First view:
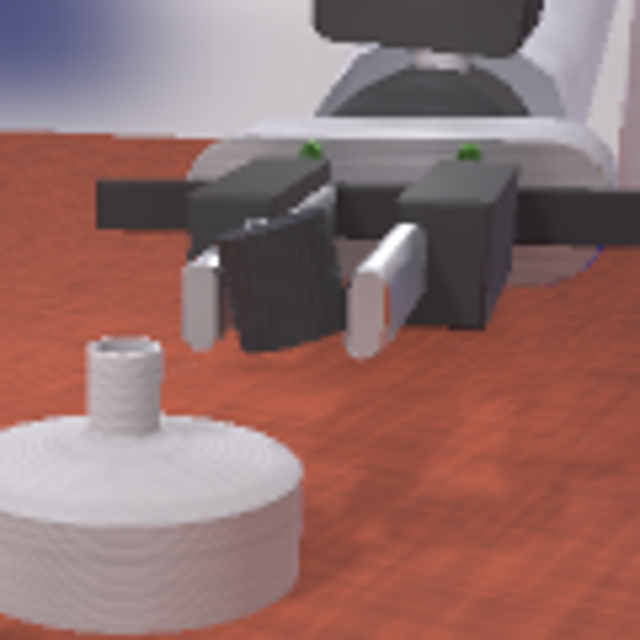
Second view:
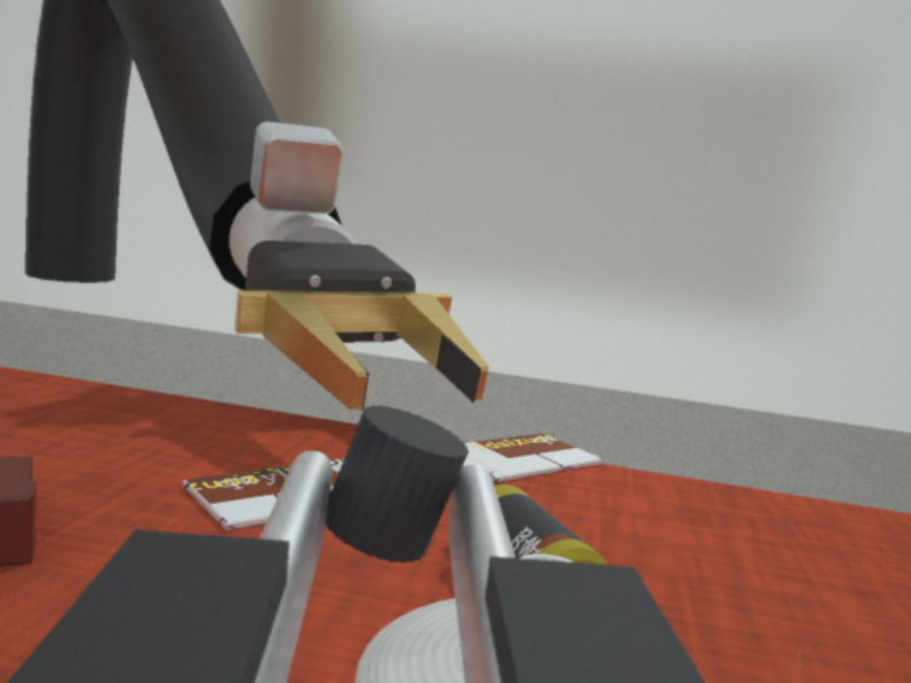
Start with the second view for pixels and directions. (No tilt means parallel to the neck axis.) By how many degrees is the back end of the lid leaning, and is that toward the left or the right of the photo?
16°, toward the right.
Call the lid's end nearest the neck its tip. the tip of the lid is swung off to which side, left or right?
left
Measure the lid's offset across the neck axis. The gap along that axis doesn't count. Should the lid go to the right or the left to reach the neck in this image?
The right
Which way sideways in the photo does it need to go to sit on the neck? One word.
right
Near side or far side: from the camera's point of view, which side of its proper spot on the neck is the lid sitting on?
Near side
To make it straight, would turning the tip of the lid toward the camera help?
No
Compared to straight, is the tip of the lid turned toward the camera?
Yes
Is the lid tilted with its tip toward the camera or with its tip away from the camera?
It's tilted 2° with its tip toward the camera.
